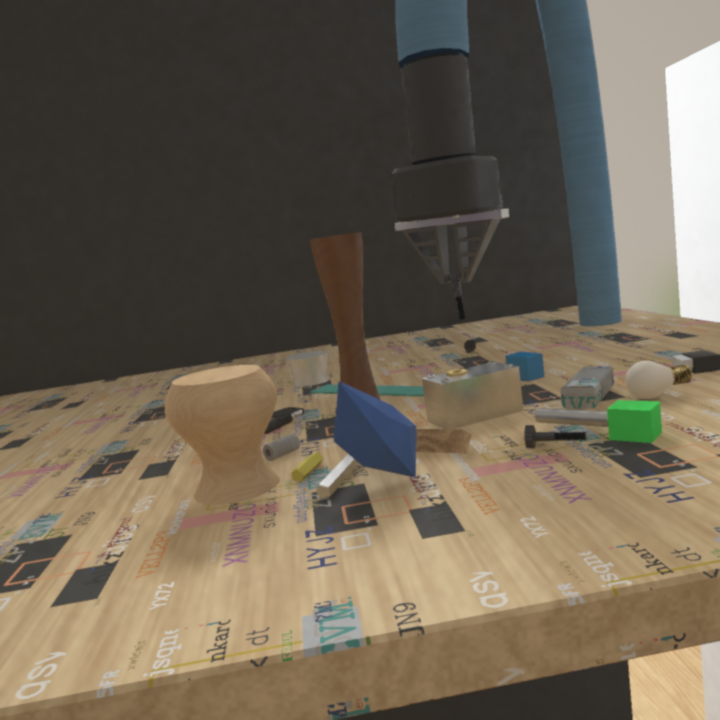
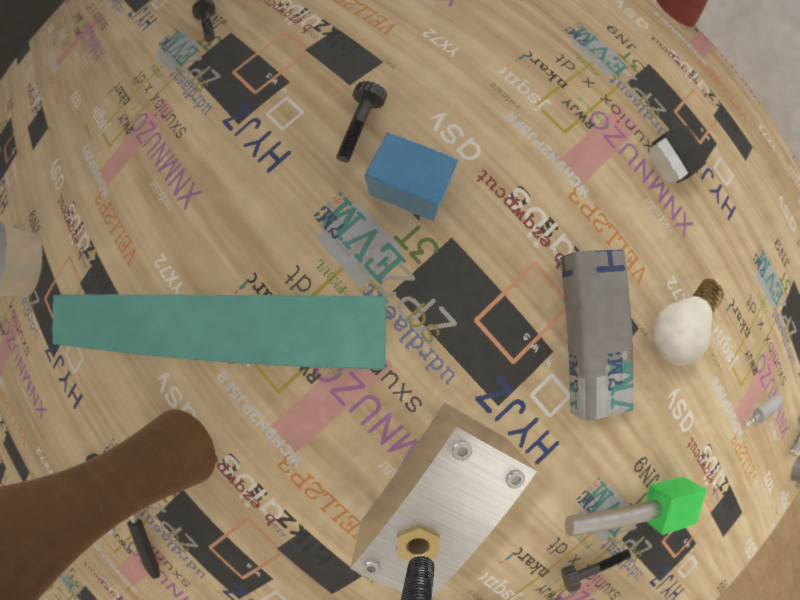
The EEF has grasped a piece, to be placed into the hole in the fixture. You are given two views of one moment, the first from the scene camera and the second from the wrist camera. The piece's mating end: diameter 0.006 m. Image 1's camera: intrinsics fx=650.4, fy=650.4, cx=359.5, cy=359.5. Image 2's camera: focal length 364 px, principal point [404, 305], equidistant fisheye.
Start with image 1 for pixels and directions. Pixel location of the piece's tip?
[462, 320]

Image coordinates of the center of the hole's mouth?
[456, 371]

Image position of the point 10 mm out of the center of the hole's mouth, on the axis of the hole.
[454, 358]

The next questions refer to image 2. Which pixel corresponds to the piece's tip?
[421, 565]

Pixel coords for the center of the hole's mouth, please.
[418, 547]

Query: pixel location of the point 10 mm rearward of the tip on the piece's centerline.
[417, 590]

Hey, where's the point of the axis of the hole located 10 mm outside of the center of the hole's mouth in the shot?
[419, 565]

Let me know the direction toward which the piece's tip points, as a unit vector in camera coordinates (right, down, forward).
[0.12, 0.12, 0.99]

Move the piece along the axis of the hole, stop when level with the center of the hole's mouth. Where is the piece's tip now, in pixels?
[416, 496]

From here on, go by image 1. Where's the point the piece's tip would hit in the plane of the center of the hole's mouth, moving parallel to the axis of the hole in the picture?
[468, 365]

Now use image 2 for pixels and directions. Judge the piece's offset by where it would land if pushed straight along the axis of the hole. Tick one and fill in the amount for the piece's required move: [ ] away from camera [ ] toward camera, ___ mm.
Away from camera, 20.3 mm

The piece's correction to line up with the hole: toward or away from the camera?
Away

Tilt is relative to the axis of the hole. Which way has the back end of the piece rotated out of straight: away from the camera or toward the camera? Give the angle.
Toward the camera, 5.3°

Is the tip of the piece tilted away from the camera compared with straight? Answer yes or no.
yes

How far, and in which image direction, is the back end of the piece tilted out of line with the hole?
6.4° to the left

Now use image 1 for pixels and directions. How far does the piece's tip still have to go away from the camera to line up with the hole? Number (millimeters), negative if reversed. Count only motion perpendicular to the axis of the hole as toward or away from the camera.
-18.1

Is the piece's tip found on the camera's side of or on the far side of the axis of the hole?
Far side
